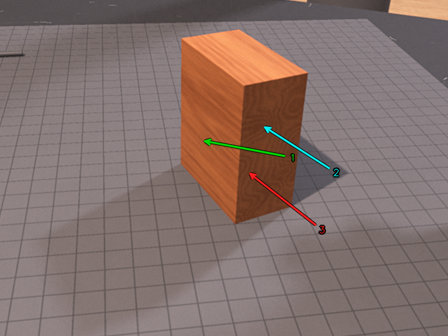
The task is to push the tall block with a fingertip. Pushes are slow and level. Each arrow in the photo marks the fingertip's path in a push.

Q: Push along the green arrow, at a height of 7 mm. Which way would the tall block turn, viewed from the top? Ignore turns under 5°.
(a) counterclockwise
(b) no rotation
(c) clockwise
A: a

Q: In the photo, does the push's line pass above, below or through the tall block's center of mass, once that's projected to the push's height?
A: Above it

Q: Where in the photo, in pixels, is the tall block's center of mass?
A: [237, 123]

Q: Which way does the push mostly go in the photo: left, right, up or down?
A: left
